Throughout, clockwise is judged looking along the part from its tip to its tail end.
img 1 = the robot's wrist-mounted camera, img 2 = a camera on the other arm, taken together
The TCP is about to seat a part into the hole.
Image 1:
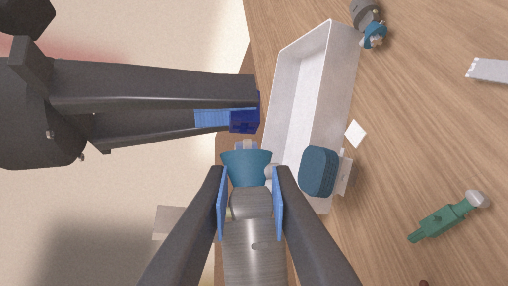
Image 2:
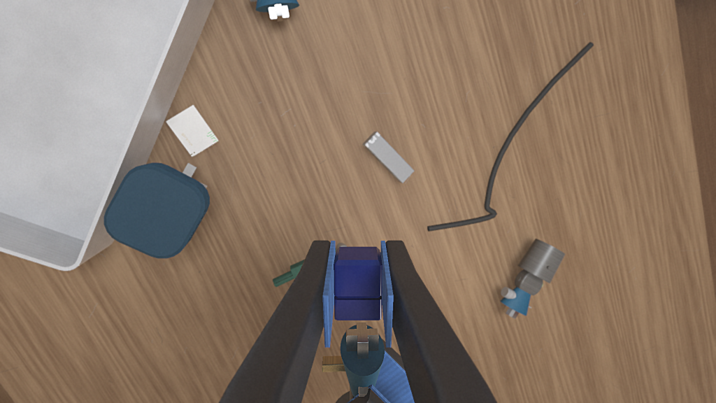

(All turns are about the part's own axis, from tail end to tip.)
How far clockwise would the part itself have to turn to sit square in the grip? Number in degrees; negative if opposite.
10
